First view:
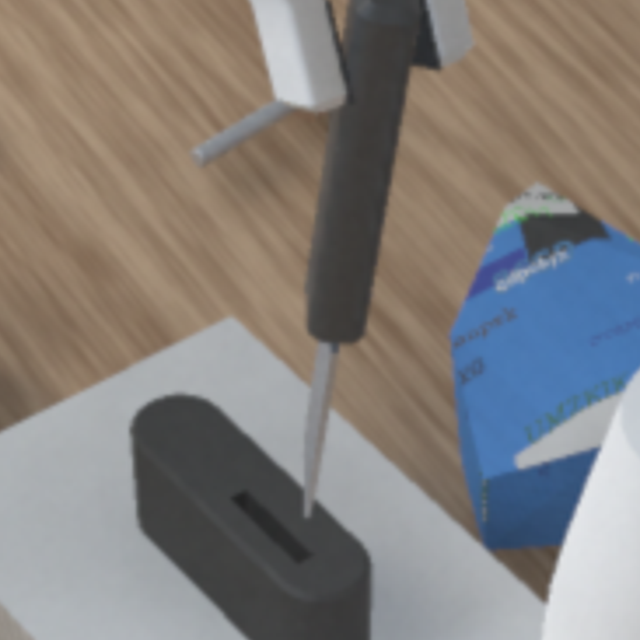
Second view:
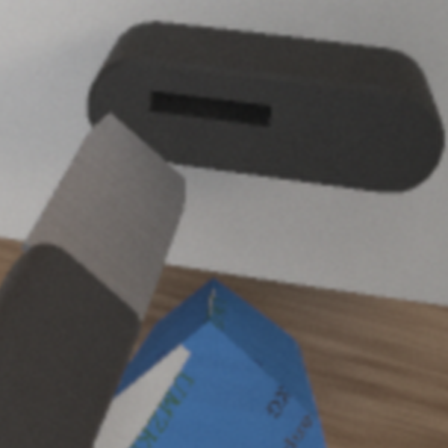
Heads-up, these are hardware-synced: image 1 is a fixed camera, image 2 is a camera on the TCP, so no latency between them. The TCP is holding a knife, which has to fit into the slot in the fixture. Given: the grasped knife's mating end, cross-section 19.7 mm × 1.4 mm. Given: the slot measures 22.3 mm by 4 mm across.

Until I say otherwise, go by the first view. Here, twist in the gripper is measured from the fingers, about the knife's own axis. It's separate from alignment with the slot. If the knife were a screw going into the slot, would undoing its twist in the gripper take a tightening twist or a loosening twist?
It would take a loosening twist of 30.9 degrees.

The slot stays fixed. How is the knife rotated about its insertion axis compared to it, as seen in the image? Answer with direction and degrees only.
clockwise 35.8 degrees

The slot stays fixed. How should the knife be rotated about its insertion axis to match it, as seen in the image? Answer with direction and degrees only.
counterclockwise 35.8 degrees

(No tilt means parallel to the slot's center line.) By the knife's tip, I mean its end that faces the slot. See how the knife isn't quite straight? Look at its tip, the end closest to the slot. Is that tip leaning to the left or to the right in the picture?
Left

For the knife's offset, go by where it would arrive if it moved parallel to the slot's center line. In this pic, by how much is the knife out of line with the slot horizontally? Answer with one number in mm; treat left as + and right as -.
-6.8 mm

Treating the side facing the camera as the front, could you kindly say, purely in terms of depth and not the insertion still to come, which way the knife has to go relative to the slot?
Toward the back

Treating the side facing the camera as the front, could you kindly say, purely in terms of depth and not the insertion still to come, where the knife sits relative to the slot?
In front of it
